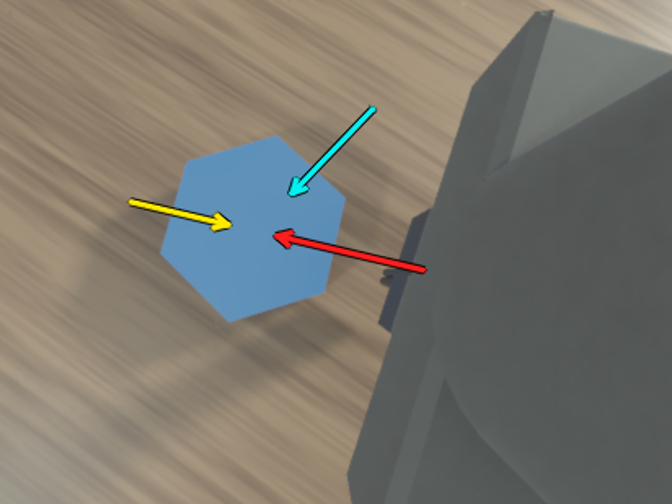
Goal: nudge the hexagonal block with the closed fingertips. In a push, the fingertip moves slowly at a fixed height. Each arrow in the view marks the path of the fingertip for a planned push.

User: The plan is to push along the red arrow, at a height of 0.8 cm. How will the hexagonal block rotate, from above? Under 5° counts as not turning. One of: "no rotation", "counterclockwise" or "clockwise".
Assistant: no rotation

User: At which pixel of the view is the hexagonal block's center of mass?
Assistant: (258, 229)

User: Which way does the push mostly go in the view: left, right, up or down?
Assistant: left

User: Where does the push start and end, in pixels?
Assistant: From (423, 270) to (277, 236)
